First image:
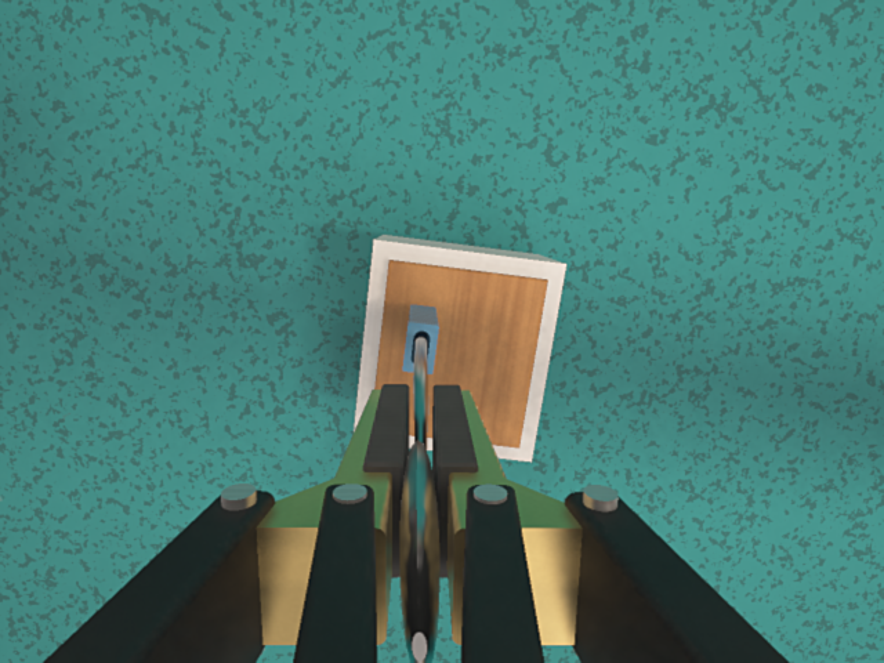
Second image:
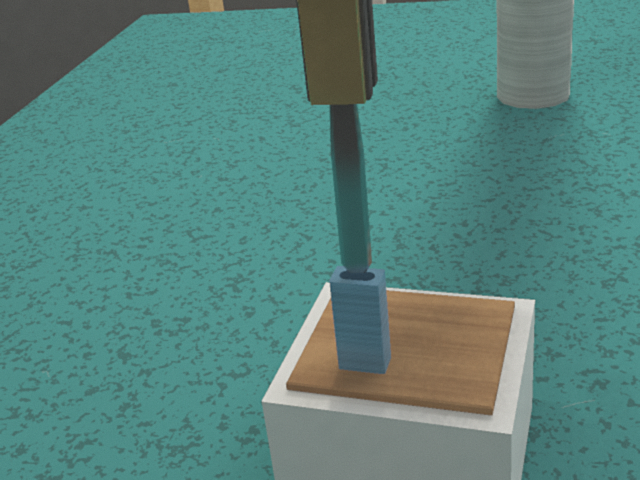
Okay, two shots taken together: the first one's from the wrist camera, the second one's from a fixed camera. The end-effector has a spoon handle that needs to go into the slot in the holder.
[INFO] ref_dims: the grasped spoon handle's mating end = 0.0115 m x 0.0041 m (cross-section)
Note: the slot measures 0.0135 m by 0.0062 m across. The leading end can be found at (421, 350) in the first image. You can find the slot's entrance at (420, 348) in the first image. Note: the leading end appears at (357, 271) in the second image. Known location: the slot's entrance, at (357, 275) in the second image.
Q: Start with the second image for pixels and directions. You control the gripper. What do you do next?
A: Turn the spoon handle 9° clockwise, as seen from its back end. Then push it straight in.

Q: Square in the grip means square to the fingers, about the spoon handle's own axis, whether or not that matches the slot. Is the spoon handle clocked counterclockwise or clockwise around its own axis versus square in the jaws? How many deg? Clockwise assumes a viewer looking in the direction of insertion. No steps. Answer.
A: 2° counterclockwise

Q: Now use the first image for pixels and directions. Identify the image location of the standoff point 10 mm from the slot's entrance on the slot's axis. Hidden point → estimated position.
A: (420, 355)

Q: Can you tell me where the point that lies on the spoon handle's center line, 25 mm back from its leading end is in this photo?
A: (421, 370)

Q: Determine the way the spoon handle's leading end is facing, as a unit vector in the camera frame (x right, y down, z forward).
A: [-0.01, -0.21, 0.98]

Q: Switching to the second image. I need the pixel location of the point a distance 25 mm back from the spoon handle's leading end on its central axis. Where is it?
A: (352, 211)

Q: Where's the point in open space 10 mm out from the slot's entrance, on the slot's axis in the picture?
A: (354, 252)

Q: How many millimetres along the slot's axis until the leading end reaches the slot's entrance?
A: 2 mm

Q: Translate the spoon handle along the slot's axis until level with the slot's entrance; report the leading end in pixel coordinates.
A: (357, 275)

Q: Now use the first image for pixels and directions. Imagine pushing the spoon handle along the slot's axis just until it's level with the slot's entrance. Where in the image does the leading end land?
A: (421, 349)
